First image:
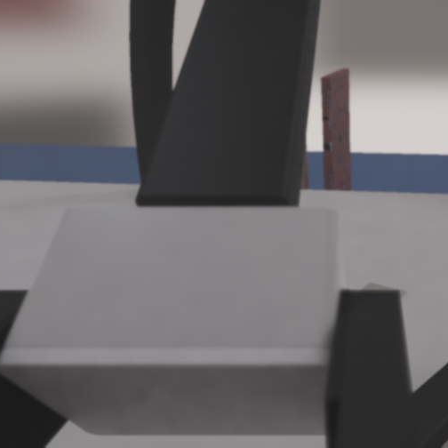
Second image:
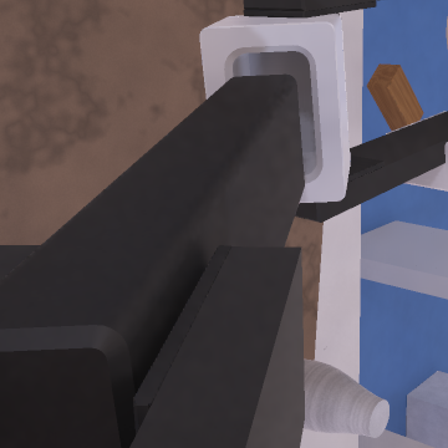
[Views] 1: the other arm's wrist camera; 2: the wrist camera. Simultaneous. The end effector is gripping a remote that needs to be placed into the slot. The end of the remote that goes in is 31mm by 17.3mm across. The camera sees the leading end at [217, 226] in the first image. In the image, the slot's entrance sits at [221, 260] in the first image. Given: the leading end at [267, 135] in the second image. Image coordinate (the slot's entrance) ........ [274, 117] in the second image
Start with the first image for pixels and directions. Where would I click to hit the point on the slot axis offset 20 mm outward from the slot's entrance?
[237, 184]

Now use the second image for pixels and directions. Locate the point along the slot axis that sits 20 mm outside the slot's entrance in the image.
[262, 136]

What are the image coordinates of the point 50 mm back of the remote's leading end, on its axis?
[225, 202]

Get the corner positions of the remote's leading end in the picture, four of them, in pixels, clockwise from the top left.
[233, 81], [291, 78], [300, 187], [243, 189]

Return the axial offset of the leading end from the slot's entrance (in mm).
9 mm

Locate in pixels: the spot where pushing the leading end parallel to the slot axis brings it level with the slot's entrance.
[272, 126]

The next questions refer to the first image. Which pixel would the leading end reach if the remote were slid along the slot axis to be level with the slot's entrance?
[210, 262]

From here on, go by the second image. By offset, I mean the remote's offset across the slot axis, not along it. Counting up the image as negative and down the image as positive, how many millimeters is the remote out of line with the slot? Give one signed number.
+3 mm

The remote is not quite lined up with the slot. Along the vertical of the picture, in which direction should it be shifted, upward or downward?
Upward

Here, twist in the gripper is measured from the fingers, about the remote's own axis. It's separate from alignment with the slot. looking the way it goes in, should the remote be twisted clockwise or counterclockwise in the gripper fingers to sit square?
clockwise

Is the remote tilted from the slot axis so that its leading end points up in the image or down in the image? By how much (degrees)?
0.0°
